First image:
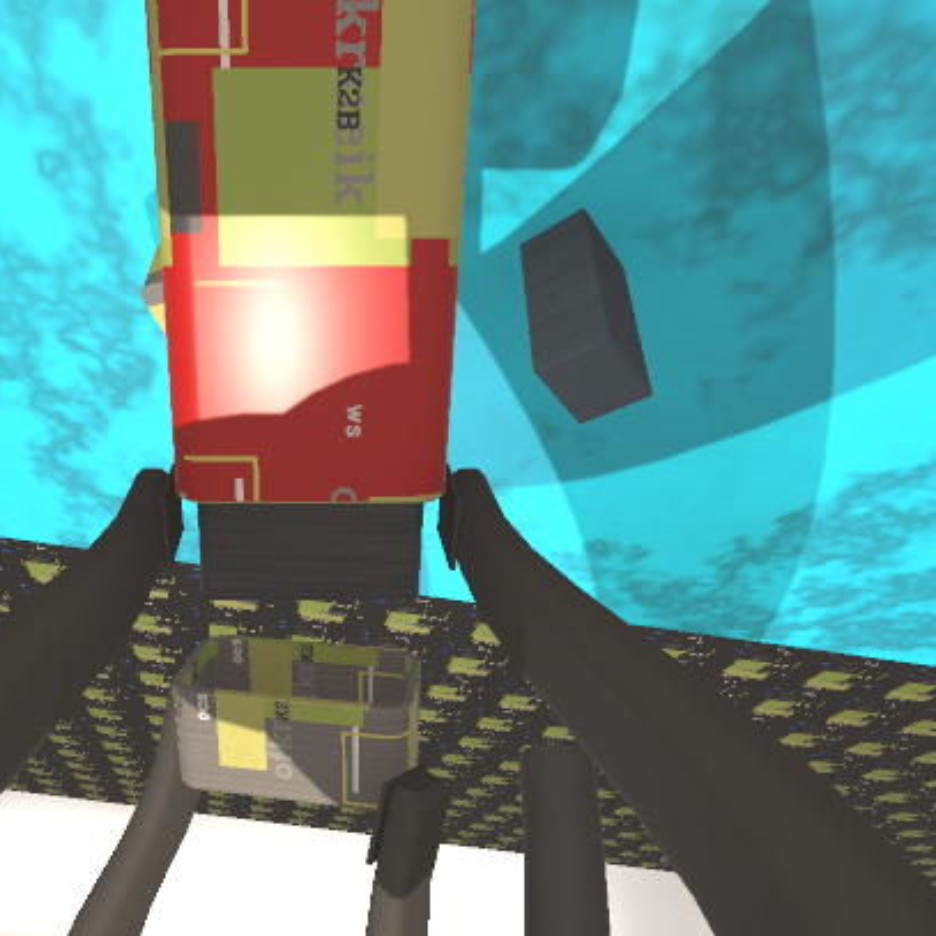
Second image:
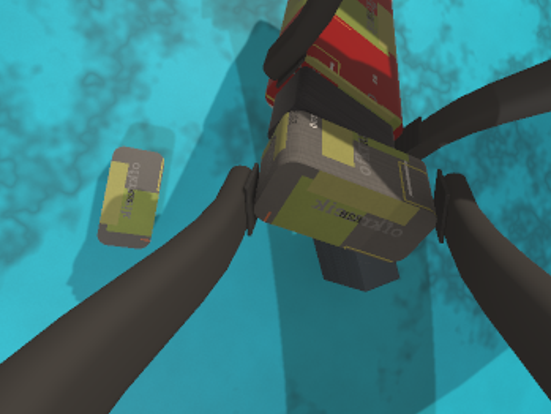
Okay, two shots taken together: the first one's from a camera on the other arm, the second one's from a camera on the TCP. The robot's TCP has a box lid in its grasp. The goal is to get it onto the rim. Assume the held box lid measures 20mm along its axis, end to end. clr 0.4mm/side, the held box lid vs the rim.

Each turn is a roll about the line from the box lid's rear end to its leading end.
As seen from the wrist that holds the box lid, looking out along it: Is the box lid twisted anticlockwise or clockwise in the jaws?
Clockwise

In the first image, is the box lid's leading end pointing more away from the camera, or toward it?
Toward

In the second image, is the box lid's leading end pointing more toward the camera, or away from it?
Away
